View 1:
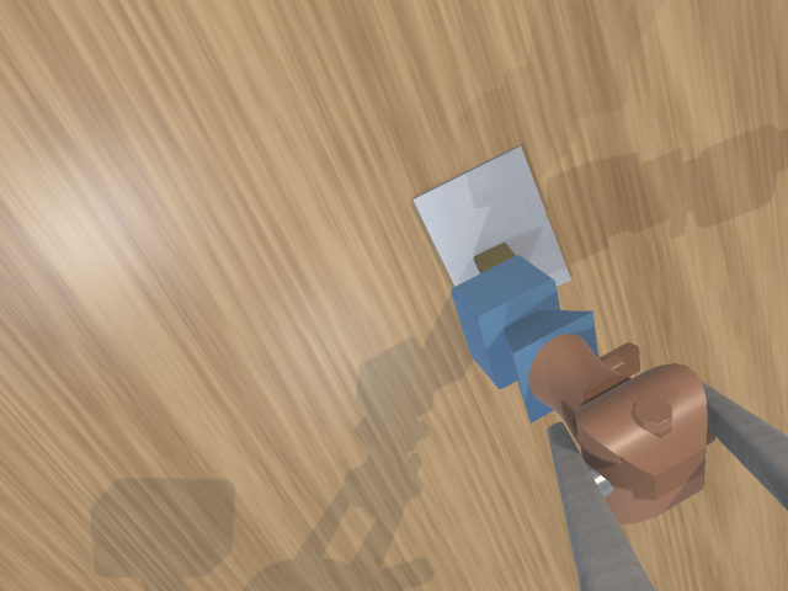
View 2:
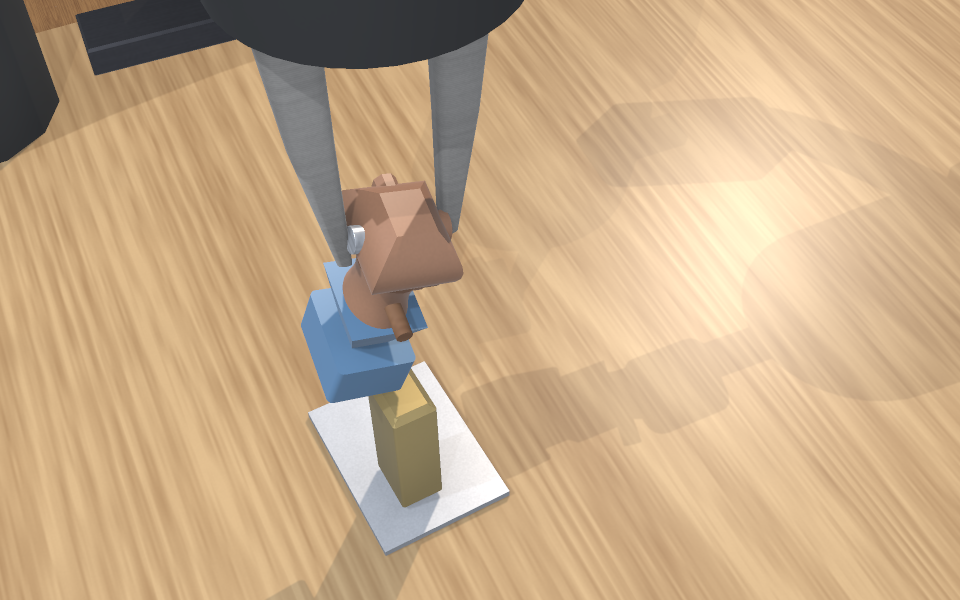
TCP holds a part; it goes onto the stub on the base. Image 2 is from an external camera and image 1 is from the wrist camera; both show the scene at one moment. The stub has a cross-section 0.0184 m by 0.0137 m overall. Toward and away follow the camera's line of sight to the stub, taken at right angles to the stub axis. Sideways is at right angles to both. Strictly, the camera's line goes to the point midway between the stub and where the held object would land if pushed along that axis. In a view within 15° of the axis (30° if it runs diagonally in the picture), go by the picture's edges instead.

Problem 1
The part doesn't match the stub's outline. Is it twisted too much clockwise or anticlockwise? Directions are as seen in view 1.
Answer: clockwise
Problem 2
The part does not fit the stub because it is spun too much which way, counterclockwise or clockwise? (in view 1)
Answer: clockwise
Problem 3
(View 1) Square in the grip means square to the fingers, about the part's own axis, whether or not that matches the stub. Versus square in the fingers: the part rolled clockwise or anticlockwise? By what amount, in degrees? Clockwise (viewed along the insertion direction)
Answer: 1.5 degrees clockwise
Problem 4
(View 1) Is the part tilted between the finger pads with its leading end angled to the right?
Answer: no
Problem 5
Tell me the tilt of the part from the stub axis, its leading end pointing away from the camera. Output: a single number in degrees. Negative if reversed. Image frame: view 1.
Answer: -14.2
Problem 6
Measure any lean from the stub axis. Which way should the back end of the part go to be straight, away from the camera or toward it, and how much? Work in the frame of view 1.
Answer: Toward the camera, 14.2 degrees.
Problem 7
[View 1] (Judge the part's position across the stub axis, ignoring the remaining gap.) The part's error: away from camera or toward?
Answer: Toward the camera.
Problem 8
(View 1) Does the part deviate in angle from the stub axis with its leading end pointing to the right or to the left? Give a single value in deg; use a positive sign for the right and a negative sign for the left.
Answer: -11.8
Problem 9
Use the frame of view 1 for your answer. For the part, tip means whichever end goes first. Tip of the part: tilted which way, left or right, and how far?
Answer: 11.8° to the left
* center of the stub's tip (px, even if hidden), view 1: [531, 320]
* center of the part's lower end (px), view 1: [495, 308]
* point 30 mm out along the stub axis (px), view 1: [565, 372]
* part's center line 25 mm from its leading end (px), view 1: [546, 356]
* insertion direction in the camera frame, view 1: [-0.04, -0.39, 0.92]
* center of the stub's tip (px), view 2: [400, 391]
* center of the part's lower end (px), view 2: [351, 355]
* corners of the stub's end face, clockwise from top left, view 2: [369, 379], [406, 363], [432, 404], [394, 421]
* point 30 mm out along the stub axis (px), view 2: [393, 325]
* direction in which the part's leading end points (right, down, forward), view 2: [-0.29, 0.55, 0.78]
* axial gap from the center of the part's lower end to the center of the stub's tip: 7 mm
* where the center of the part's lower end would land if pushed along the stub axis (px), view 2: [353, 371]
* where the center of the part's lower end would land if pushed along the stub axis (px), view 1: [489, 297]
